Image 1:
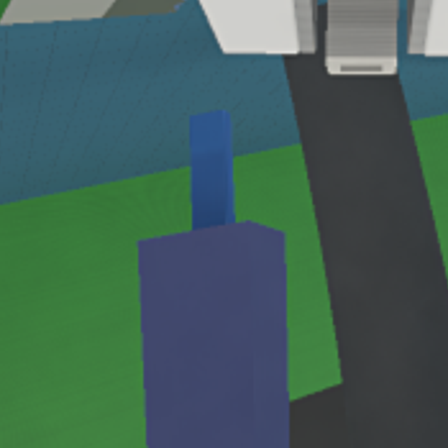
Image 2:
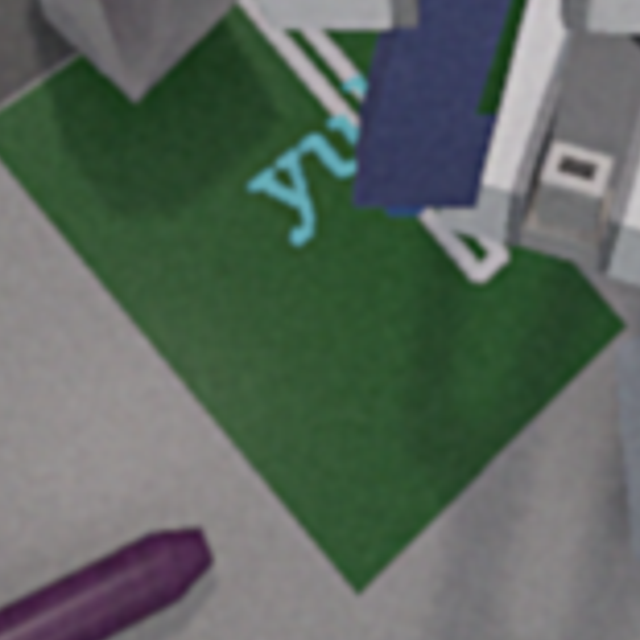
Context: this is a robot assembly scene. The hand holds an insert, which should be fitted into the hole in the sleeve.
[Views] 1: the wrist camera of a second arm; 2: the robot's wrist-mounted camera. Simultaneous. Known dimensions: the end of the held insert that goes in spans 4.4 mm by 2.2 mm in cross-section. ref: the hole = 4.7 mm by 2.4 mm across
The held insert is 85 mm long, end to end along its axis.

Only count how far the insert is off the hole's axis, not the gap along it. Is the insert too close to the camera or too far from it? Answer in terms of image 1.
Too far
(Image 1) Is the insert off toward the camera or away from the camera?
away from the camera
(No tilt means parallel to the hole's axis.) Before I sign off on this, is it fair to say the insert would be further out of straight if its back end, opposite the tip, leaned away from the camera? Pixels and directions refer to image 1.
No
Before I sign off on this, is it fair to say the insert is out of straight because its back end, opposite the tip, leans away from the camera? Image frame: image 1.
No
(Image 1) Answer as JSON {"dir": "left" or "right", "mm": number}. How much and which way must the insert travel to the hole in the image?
{"dir": "right", "mm": 16.8}
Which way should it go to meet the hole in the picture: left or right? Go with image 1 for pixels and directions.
Right
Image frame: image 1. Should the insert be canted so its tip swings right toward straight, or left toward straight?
Right
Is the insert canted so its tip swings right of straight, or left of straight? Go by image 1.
Left
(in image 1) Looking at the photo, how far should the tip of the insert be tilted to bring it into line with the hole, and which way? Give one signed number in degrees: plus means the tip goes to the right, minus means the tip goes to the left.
6°
